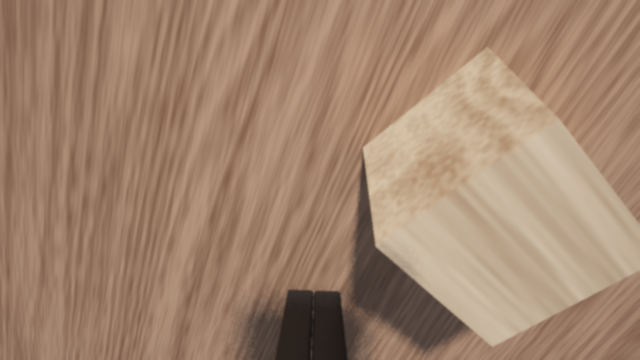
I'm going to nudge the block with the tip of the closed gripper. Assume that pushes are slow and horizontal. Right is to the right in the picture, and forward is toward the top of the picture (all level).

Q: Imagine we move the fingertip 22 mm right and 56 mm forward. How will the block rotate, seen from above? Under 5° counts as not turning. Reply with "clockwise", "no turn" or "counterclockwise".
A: clockwise
